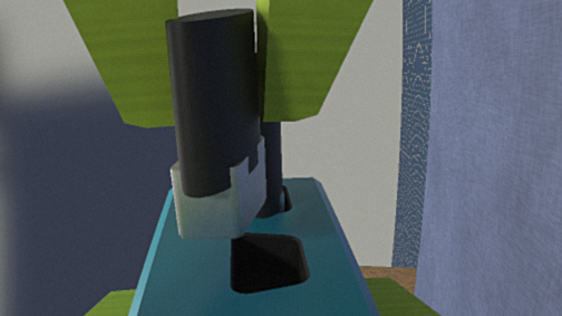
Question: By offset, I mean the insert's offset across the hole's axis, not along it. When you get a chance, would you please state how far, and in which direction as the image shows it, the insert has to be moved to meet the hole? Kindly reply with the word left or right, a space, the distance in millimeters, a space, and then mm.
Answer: right 6 mm
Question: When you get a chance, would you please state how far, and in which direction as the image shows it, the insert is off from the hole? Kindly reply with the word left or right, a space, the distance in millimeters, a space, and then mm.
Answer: left 6 mm
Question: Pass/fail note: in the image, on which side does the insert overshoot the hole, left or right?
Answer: Left
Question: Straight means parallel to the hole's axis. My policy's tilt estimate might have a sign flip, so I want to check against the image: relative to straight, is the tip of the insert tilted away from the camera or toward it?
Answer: The tip is tilted away from the camera.
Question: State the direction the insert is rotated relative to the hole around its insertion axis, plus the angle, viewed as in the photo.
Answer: clockwise, 19°
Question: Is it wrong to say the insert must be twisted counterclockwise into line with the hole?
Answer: No
